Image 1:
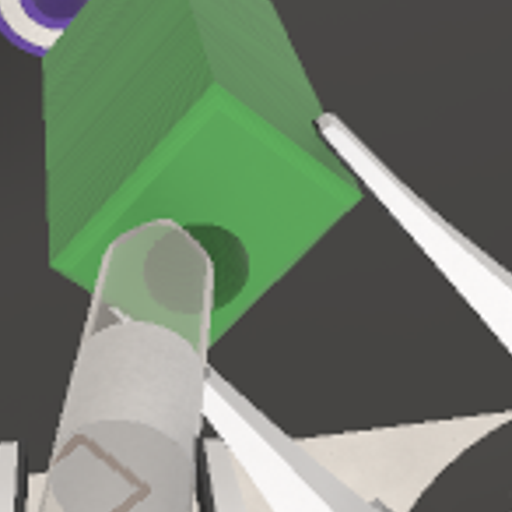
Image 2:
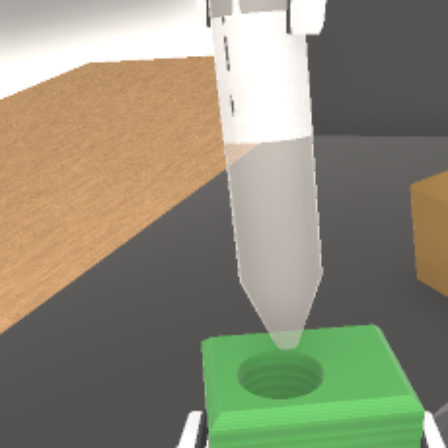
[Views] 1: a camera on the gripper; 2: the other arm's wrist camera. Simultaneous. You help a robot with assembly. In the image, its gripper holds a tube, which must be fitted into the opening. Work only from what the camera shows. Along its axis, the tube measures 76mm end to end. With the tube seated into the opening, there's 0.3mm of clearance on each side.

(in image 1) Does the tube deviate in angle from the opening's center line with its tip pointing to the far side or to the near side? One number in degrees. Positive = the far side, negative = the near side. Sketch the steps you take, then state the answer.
Tip at (164,230)
50 mm back along its center line: (128,439)
If it were straight, that would be at (209,465)
The difference has a component of 35.1 px to the near side
At about 7.18 px/mm, that's 35.1 / 7.18 = 4.9 mm
Its tail end leans asin(4.9 / 50) = 6° that way, so its tip points to the far side
Answer: +6
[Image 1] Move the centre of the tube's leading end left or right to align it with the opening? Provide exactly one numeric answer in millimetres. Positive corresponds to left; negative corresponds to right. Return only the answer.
-3.3
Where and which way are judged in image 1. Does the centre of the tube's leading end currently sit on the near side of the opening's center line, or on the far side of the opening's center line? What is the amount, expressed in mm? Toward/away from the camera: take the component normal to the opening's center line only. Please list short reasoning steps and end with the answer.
Image 1: tip at (164,230), opening at (196,270)
Image 2: tip at (287,345), opening at (280,373)
Let g be the gap along the axis, d the offset away from image 1's camera, and s the offset to the right in image 1
s ≈ -3.3 mm
In image 1 it looks -6.4 mm out along the axis: 0.54 g + 0.84 d + 0.01 s = -6.4
In image 2 it looks 5.1 mm out along the axis: 0.83 g - 0.48 d - 0.28 s = 5.1
Solving: g = 0.5 mm, d = -7.9 mm
Answer: 7.9 mm to the near side
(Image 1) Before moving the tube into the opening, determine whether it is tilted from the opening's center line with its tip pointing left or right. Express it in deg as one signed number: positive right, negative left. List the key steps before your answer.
Tip at (164,230)
50 mm back along its center line: (128,439)
If it were straight, that would be at (209,465)
The difference has a component of 73.2 px left
At about 9.33 px/mm, that's 73.2 / 9.33 = 7.8 mm
Its tail end leans asin(7.8 / 50) = 9° that way, so its tip points right
Answer: +9
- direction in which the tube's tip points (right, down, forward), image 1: [0.15, -0.49, 0.86]
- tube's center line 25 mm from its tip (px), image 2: (275,213)
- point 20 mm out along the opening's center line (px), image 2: (280,270)
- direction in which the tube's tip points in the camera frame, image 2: [0.08, 0.94, 0.33]
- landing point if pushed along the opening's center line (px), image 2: (287,348)
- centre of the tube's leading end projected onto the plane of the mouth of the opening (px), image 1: (164,228)
